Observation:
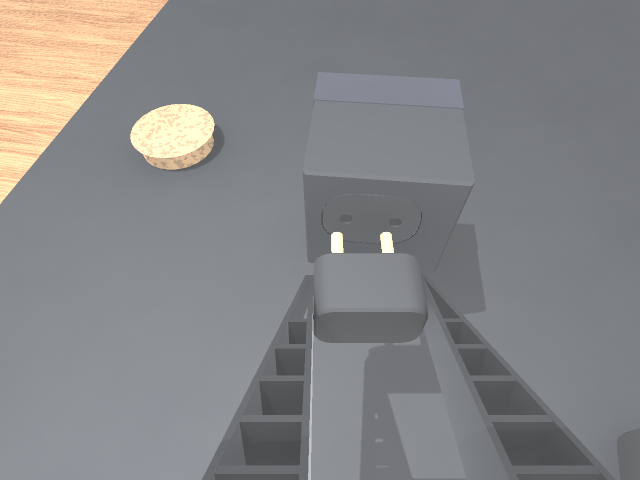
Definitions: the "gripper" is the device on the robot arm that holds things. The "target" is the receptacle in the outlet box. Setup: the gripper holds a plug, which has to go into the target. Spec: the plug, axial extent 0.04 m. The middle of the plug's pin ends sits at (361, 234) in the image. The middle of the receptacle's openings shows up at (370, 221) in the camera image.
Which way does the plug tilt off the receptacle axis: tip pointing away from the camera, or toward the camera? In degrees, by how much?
Away, 3°
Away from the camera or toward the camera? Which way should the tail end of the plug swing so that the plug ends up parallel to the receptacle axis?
Away
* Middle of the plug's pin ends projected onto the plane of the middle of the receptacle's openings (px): (361, 224)
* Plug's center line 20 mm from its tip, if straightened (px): (359, 278)
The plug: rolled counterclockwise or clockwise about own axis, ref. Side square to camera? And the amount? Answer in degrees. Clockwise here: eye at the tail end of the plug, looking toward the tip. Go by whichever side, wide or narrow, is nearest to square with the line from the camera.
Clockwise, 8°
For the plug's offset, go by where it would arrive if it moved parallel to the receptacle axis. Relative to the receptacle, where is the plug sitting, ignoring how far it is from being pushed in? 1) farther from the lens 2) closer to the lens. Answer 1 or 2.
1
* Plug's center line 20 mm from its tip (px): (364, 277)
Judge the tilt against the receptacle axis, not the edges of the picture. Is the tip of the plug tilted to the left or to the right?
The tip is tilted to the left.
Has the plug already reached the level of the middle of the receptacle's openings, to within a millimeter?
No
